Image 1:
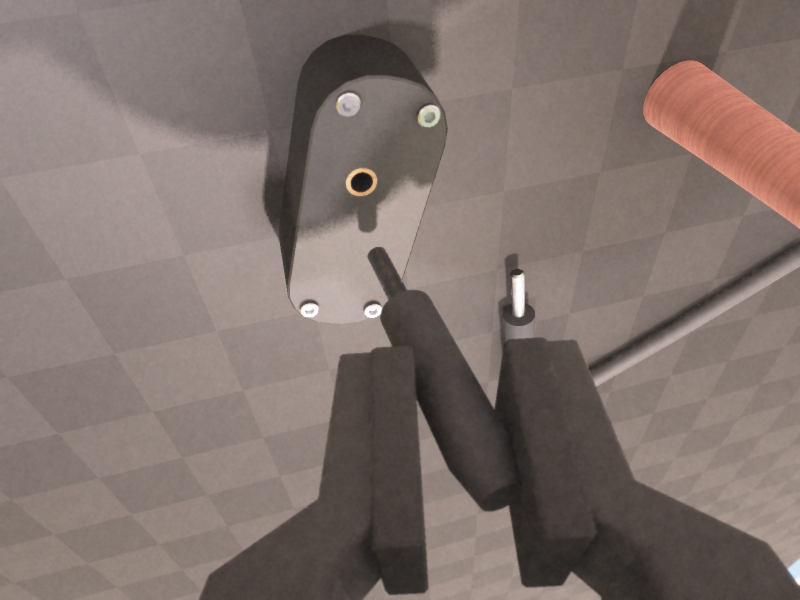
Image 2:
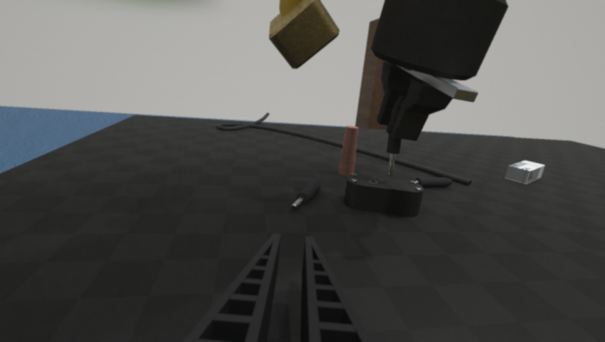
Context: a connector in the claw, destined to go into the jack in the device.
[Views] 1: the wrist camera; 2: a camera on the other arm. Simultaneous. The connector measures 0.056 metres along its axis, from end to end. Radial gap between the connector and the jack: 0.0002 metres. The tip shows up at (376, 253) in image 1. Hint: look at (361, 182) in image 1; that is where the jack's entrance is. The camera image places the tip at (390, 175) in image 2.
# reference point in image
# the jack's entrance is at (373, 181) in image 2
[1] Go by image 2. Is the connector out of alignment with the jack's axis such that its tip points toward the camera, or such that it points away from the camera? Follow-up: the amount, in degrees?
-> Toward, 4 deg
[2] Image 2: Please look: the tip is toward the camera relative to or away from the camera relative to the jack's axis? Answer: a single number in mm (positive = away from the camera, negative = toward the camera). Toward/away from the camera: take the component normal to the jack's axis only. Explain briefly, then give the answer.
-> Image 2: tip at (390, 175), jack at (373, 181)
Image 1: tip at (376, 253), jack at (361, 182)
Let g be the gap along the axis, d the offset away from image 2's camera, and s the offset to the right in image 2
s ≈ 11.9 mm
In image 2 it looks 7.2 mm out along the axis: 0.95 g + 0.31 d - 0.01 s = 7.2
In image 1 it looks -2.3 mm across the axis (right is positive): 0.79 d - 0.61 s = -2.3
Solving: g = 5.7 mm, d = 6.3 mm
Answer: 6.3
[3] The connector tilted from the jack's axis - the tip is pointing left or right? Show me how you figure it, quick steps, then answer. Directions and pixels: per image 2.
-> Tip at (390, 175)
20 mm back along its center line: (393, 150)
If it were straight, that would be at (394, 150)
The difference has a component of 1.3 px left
At about 1.34 px/mm, that's 1.3 / 1.34 = 1.0 mm
Its tail end leans asin(1.0 / 20) = 3° that way, so its tip points right
Answer: Right
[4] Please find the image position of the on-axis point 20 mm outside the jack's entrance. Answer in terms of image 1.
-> (385, 244)
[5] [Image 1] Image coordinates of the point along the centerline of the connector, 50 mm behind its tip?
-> (482, 459)
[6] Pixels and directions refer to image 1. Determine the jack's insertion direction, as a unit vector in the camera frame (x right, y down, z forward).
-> [-0.24, -0.67, 0.70]
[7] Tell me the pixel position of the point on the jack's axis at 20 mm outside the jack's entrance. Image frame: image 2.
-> (377, 157)
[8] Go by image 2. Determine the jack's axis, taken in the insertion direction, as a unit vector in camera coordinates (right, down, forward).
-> [-0.09, 0.95, 0.30]
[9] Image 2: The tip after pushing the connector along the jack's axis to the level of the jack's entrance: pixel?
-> (388, 181)
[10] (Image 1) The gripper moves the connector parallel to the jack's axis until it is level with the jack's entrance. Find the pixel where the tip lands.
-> (370, 236)
